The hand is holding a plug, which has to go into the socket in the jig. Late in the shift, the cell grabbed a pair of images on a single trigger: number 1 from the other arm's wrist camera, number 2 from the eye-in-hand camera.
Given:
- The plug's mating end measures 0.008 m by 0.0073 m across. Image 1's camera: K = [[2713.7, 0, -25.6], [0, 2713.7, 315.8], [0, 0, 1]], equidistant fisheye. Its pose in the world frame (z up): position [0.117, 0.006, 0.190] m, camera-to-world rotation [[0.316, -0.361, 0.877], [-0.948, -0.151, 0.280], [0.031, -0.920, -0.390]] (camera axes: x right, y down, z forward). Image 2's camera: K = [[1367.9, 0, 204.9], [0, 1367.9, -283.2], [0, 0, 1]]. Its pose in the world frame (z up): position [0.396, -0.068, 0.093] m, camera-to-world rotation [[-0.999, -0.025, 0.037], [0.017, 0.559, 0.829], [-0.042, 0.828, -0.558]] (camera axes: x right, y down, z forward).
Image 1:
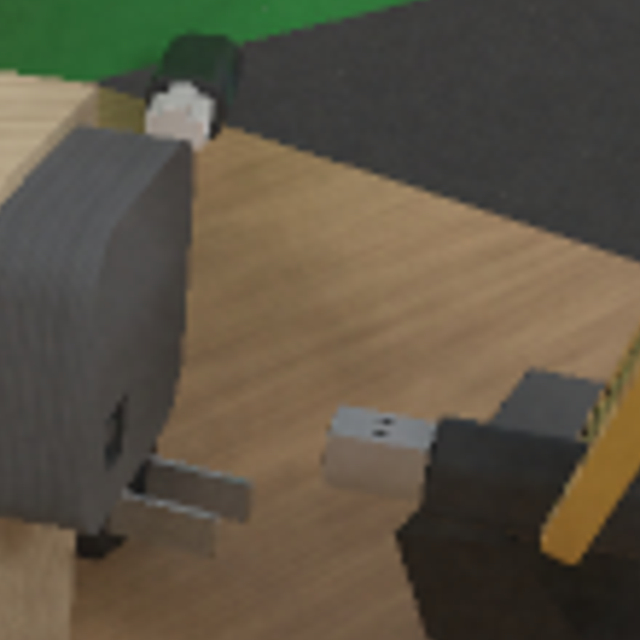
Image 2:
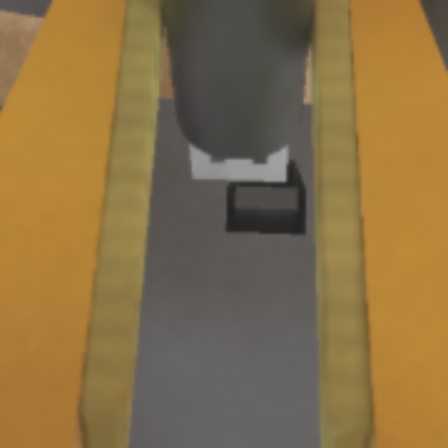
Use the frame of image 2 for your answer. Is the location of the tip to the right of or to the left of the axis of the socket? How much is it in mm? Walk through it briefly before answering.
Tip at (240, 139), socket at (266, 195)
Gap along the axis ≈ 24.7 mm
Pushed straight in, it lands at (239, 212)
Its miss has a component of 27.7 px to the left
Scale that way ≈ 9.69 px/mm
Offset = 27.7 / 9.69 = 2.9 mm
Answer: Left, 2.9 mm

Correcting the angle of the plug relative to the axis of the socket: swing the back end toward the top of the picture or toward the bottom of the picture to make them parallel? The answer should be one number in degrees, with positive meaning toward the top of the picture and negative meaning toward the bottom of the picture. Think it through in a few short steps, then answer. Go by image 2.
Tip at (240, 139)
20 mm back along its center line: (238, 51)
If it were straight, that would be at (241, 59)
The difference has a component of 8.0 px toward the top of the picture
At about 12.73 px/mm, that's 8.0 / 12.73 = 0.6 mm
Its back end leans asin(0.6 / 20) = 2° that way, so its tip points toward the bottom of the picture
Answer: -2

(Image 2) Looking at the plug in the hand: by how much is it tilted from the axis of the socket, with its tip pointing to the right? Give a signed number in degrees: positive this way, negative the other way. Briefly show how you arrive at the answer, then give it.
Tip at (240, 139)
20 mm back along its center line: (238, 51)
If it were straight, that would be at (241, 59)
The difference has a component of 2.5 px to the left
At about 13.16 px/mm, that's 2.5 / 13.16 = 0.2 mm
Its back end leans asin(0.2 / 20) = 1° that way, so its tip points to the right
Answer: 1

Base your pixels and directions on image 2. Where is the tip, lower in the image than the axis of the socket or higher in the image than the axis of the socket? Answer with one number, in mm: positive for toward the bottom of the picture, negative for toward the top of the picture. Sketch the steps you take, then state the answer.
Tip at (240, 139), socket at (266, 195)
Gap along the axis ≈ 24.7 mm
Pushed straight in, it lands at (239, 212)
Its miss has a component of 16.3 px toward the bottom of the picture
Scale that way ≈ 9.95 px/mm
Offset = 16.3 / 9.95 = 1.6 mm
Answer: 1.6

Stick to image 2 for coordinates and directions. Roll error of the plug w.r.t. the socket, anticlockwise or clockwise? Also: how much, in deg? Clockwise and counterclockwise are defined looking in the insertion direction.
0 deg
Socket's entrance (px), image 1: (115, 435)
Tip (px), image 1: (329, 446)
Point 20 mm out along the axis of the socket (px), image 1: (283, 463)
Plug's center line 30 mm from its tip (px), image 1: (585, 494)
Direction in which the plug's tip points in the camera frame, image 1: [-0.95, -0.18, 0.26]
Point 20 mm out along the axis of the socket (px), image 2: (271, 136)
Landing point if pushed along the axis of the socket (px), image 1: (122, 412)

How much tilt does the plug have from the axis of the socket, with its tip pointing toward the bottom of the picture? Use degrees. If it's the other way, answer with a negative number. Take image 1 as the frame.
-1

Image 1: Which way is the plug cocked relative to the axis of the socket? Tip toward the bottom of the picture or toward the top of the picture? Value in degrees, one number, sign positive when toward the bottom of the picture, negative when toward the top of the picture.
-1
